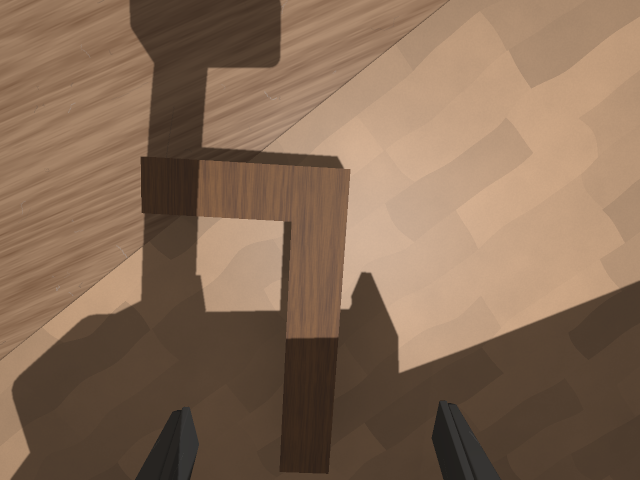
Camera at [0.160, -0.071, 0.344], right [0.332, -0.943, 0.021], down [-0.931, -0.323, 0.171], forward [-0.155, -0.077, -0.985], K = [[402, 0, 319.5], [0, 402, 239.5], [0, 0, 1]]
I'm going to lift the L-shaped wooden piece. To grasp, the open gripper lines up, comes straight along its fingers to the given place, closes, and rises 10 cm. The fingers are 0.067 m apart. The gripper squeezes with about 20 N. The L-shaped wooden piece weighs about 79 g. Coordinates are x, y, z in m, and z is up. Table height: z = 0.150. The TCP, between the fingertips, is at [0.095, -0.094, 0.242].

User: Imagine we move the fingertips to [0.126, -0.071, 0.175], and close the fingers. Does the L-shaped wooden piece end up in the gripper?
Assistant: Yes.

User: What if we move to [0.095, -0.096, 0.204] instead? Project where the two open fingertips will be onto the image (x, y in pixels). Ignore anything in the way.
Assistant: [227, 361] and [406, 357]

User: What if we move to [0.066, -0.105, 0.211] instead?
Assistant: [224, 447] and [406, 442]
